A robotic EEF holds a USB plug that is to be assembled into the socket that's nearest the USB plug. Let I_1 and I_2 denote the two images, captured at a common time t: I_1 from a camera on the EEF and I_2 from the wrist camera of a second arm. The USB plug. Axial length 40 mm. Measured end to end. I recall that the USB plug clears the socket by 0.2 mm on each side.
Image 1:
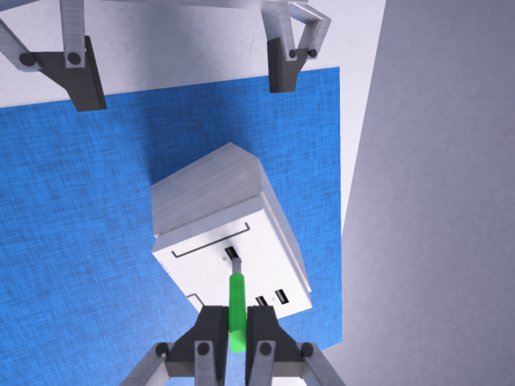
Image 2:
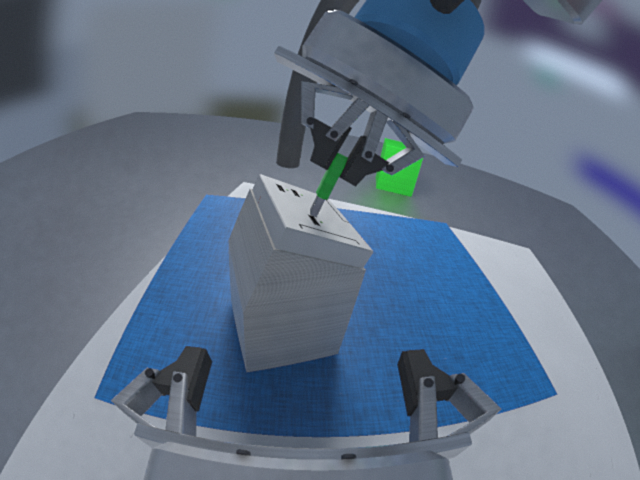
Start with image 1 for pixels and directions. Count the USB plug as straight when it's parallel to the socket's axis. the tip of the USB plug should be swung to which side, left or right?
right
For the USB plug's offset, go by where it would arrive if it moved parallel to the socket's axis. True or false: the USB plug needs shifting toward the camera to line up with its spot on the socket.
True
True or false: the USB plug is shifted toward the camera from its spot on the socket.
False
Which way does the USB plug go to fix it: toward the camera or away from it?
Toward the camera, 5.0 mm.
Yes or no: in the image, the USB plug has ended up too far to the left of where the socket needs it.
No
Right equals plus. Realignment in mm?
-2.0 mm
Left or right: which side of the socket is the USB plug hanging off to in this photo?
right
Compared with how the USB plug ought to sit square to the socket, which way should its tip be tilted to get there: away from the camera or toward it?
Away from the camera
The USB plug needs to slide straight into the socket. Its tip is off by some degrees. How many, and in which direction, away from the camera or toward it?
5.6 degrees, toward the camera.
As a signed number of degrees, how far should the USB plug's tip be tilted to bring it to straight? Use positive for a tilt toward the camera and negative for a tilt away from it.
-5.6°
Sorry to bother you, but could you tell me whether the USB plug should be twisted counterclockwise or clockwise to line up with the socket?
Counterclockwise
